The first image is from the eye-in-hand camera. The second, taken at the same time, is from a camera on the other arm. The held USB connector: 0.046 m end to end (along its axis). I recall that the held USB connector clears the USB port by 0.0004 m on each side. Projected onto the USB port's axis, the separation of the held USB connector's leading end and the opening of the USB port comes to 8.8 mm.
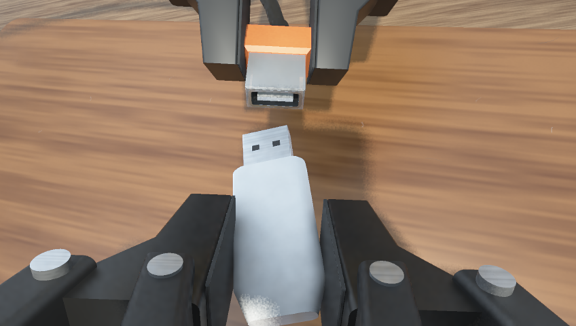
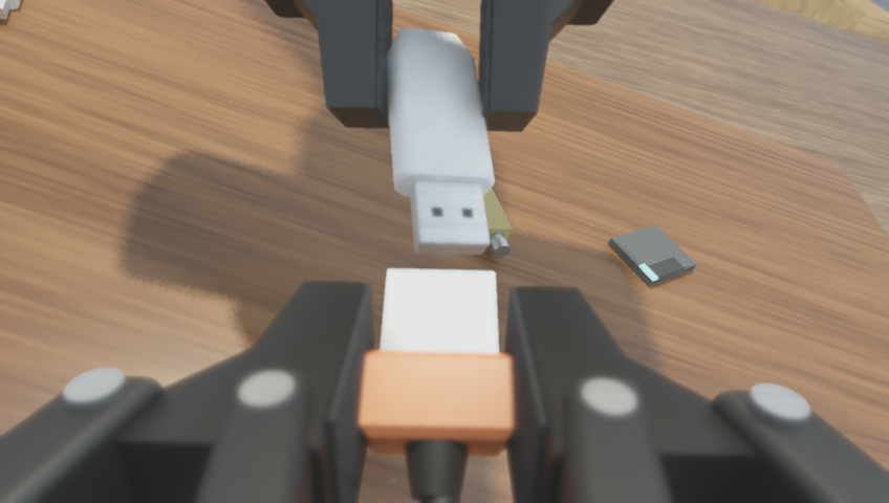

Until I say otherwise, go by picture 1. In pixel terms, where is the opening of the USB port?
(275, 99)
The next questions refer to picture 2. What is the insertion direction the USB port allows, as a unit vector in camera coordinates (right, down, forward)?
[-0.02, 0.84, -0.55]
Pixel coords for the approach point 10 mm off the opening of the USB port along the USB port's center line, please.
(442, 228)
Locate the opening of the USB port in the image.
(441, 282)
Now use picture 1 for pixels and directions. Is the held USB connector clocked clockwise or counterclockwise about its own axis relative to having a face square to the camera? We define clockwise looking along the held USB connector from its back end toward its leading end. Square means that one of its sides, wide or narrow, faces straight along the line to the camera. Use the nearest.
counterclockwise
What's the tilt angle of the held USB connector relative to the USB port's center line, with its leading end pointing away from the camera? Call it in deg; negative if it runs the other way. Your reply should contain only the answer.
9
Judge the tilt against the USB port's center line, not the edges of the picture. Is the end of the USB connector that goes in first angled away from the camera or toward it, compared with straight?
away
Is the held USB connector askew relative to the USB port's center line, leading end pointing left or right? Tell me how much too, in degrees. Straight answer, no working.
left, 7°
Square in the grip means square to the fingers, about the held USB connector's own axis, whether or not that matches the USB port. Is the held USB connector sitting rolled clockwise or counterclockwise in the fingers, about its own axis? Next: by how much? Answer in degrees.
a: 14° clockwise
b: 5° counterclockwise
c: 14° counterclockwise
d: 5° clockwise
c
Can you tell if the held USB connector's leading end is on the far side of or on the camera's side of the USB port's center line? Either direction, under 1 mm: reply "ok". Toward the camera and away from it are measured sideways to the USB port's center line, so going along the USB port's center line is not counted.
far side
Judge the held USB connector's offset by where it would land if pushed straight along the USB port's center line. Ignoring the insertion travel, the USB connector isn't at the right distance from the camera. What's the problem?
It's too far from the camera.
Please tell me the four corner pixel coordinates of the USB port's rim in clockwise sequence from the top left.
(250, 91), (299, 93), (298, 106), (251, 104)
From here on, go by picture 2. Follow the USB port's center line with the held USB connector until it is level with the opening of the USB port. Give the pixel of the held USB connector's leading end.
(452, 295)
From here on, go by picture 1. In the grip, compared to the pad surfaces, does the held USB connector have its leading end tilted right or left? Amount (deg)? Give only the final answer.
left, 7°
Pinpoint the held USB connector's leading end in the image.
(266, 135)
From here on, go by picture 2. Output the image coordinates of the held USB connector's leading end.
(452, 249)
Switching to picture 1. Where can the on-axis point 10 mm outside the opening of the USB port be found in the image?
(273, 129)
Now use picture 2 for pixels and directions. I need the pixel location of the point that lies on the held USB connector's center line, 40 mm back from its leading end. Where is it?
(430, 66)
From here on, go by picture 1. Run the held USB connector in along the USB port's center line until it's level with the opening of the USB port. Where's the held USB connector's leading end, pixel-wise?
(268, 109)
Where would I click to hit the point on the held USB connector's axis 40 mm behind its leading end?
(280, 284)
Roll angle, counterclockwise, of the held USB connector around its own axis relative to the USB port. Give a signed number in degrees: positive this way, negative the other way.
13
